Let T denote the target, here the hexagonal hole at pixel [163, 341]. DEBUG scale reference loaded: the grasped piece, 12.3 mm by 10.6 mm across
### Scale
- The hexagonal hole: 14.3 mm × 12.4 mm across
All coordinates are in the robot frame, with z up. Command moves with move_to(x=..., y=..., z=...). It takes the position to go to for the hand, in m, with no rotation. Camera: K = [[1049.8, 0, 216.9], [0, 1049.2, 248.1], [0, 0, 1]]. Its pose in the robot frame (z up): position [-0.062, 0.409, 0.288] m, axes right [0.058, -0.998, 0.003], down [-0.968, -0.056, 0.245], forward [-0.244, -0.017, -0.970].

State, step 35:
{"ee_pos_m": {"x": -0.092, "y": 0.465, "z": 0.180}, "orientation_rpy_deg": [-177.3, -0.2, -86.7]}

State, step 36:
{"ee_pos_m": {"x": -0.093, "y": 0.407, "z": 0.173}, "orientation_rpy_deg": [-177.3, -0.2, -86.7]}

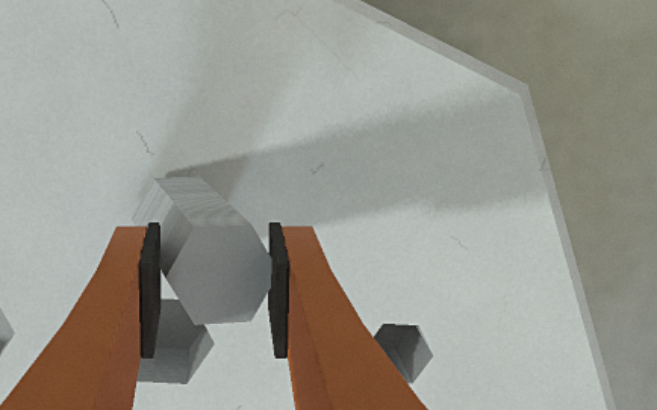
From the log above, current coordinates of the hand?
{"x": -0.093, "y": 0.407, "z": 0.173}

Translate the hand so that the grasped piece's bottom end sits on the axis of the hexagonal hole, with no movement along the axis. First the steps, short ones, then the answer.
Now at {"x": -0.093, "y": 0.407, "z": 0.173}
Move by {"x": -0.018, "y": 0.001, "z": 0.000}
x: -0.093 - 0.018 = -0.111
y: 0.407 + 0.001 = 0.408
z: 0.173 + 0.000 = 0.173
=> move_to(x=-0.111, y=0.408, z=0.173)

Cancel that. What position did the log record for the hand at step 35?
{"x": -0.092, "y": 0.465, "z": 0.180}
